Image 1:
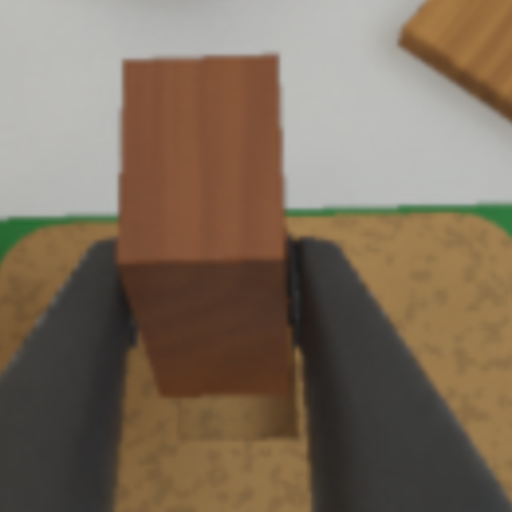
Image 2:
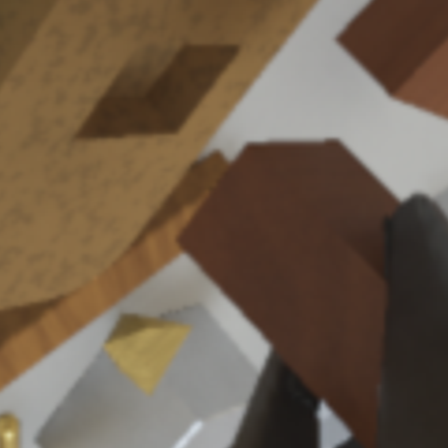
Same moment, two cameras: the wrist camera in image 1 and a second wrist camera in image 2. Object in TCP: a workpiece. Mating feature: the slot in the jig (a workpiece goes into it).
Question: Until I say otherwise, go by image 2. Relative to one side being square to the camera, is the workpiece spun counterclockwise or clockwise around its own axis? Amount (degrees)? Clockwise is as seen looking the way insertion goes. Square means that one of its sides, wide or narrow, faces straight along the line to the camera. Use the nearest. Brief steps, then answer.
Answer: Across its tip, its midline runs from (224,233) to (295,139)
Square to the camera, that would run from (213,231) to (304,142)
So it's rolled about 24° counterclockwise
Final answer: Counterclockwise, 24°
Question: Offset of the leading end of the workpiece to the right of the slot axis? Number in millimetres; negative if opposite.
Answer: 1.4
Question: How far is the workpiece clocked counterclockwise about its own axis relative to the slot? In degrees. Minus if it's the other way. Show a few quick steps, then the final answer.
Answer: Across its tip, its midline runs from (224,233) to (295,139)
Matched to the slot, that would run from (225,232) to (294,139)
So it's rolled about 1° clockwise
Final answer: -1
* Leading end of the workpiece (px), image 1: (225,311)
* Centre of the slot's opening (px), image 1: (237,360)
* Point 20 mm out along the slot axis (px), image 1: (236,311)
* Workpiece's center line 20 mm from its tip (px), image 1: (215,251)
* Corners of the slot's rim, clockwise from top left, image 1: (176,285), (292,281), (299,439), (178,442)
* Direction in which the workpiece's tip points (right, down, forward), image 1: [0.14, 0.37, 0.92]
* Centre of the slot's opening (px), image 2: (159,91)
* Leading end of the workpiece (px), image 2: (259,186)
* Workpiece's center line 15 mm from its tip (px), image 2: (336,266)
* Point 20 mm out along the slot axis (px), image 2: (252,195)
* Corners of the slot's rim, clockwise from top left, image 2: (140,42), (243,45), (177,133), (70,140)
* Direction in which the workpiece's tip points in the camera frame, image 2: [-0.65, -0.70, 0.30]
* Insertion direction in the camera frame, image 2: [-0.62, -0.73, 0.28]
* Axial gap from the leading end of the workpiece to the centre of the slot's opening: 20.0 mm
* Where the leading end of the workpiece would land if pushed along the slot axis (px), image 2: (166,82)
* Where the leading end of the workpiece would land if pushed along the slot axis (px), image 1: (226,360)
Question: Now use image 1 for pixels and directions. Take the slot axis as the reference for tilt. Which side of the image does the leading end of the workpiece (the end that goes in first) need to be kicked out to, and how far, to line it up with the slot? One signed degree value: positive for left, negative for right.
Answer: 3°
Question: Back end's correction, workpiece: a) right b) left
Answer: a
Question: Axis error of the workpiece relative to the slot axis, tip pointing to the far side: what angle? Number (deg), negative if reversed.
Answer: 0
